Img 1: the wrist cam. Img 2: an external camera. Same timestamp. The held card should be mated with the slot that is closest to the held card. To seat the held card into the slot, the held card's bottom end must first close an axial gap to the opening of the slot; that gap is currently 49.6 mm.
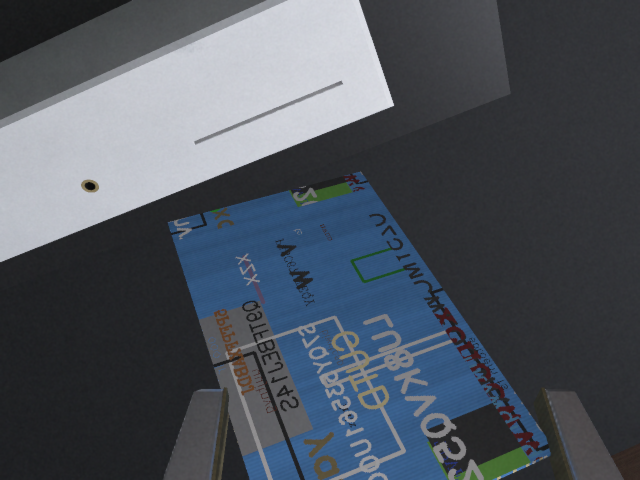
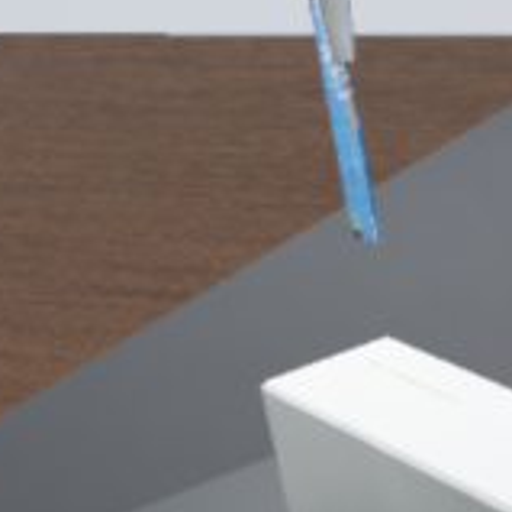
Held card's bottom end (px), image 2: (366, 239)
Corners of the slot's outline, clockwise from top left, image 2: (367, 361), (370, 360), (458, 400), (454, 401)
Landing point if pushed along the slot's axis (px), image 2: (393, 386)
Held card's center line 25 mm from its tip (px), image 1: (302, 262)
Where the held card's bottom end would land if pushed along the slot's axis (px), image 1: (258, 97)
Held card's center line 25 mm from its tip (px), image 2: (351, 157)
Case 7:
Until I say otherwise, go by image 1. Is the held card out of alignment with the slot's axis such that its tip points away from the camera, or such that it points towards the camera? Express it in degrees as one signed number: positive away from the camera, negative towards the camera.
-2
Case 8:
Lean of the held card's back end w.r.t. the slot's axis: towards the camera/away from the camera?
Away
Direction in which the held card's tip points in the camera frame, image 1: [-0.38, -0.68, 0.62]
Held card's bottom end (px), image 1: (268, 196)
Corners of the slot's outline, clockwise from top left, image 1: (195, 140), (338, 82), (339, 85), (197, 143)
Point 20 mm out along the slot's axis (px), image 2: (401, 322)
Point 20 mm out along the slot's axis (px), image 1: (270, 149)
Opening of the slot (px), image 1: (266, 113)
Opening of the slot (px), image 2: (411, 380)
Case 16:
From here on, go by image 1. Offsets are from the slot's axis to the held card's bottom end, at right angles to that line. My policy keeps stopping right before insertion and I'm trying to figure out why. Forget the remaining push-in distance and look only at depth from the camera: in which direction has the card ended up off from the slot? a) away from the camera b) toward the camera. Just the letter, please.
b
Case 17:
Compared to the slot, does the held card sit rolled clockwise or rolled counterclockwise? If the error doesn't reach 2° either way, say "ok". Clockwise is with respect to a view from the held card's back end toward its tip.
Clockwise
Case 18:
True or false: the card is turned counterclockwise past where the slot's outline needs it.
False
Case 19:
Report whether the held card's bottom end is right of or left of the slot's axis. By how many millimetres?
1.9 mm left
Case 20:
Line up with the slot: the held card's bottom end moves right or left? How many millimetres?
1.9 mm right
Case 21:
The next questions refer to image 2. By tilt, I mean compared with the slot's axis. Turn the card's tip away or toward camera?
away
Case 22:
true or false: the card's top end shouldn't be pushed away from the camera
true
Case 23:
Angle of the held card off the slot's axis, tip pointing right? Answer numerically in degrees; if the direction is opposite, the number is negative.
0
